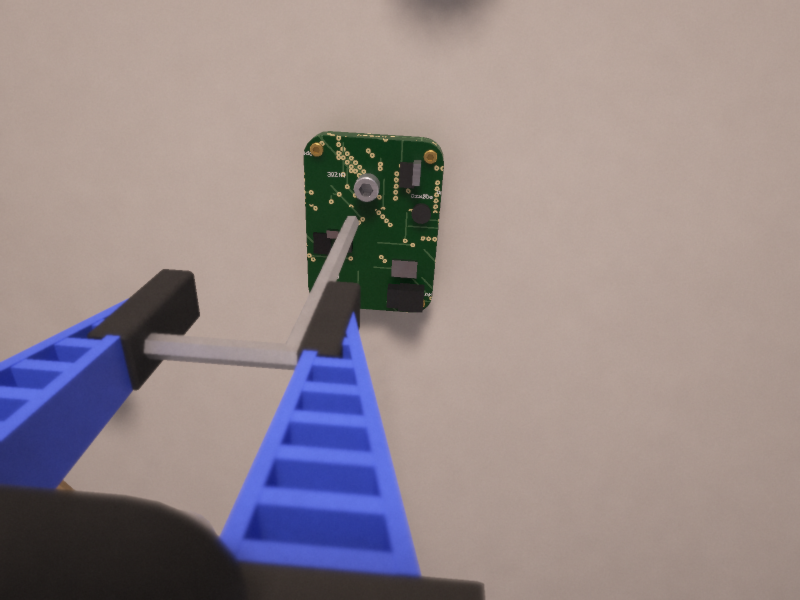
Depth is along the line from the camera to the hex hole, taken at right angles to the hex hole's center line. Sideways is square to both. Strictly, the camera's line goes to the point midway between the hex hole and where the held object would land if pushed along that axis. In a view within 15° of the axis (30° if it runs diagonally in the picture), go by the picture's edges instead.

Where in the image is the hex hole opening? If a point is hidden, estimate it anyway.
[366, 190]
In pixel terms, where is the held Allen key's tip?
[352, 221]
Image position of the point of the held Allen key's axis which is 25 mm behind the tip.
[338, 251]
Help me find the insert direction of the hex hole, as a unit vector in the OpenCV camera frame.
[0.06, -0.46, 0.88]
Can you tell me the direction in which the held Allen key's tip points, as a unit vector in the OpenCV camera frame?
[0.06, -0.46, 0.88]
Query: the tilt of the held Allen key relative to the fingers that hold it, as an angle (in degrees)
0
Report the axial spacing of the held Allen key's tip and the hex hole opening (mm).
37.4
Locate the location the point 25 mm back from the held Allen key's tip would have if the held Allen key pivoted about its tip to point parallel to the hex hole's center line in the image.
[338, 251]
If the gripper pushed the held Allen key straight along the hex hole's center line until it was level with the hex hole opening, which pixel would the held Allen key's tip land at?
[366, 190]
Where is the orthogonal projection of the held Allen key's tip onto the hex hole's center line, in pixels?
[351, 222]
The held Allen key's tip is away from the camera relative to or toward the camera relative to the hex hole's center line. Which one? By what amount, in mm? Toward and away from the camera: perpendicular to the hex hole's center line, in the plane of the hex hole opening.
0.1 mm toward
